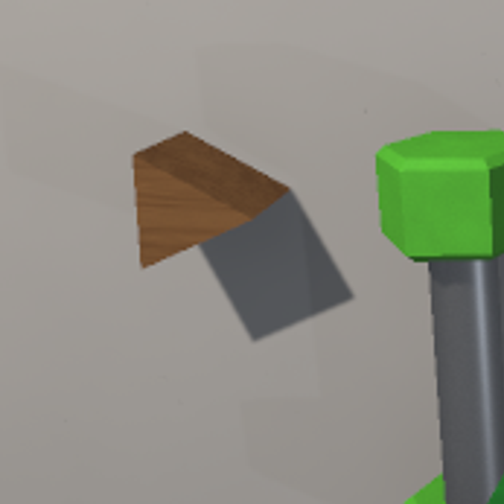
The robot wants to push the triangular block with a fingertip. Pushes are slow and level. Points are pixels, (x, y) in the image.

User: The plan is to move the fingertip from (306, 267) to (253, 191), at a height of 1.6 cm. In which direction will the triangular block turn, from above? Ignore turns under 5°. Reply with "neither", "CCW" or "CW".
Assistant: CCW
